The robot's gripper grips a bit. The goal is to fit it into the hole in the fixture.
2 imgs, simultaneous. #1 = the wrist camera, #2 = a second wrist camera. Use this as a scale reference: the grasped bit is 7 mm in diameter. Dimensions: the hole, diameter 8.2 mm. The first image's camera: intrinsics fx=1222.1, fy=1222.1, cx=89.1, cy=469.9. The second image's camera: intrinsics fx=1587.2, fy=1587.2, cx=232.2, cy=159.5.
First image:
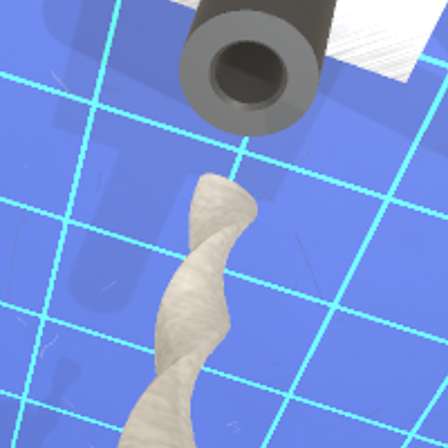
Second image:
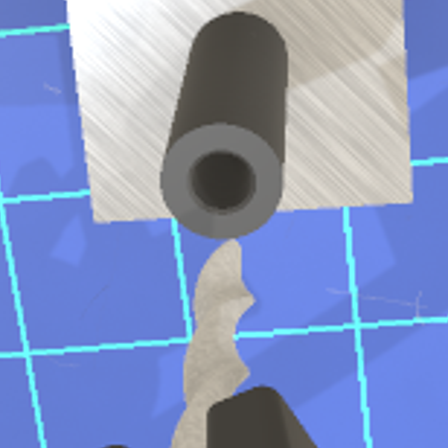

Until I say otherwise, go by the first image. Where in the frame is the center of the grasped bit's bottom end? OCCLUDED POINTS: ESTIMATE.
(228,193)

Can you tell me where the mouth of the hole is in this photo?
(248,76)

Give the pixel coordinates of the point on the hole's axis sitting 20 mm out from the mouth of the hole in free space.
(219,176)

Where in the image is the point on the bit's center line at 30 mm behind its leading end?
(173,395)

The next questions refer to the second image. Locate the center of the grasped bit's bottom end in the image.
(228,265)

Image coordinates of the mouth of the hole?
(221,182)

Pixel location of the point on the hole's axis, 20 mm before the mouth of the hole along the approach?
(213,241)

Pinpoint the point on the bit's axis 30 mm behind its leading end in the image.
(214,384)

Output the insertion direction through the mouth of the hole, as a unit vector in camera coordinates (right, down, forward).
[0.04, -0.35, 0.94]

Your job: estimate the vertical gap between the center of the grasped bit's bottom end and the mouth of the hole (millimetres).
25 mm

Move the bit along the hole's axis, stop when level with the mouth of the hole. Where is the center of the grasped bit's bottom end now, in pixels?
(236,190)

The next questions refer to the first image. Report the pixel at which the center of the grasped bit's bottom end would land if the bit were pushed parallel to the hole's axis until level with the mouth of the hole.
(263,65)

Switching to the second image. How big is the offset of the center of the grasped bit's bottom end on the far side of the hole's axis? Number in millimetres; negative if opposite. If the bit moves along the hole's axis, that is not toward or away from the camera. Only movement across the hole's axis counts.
1
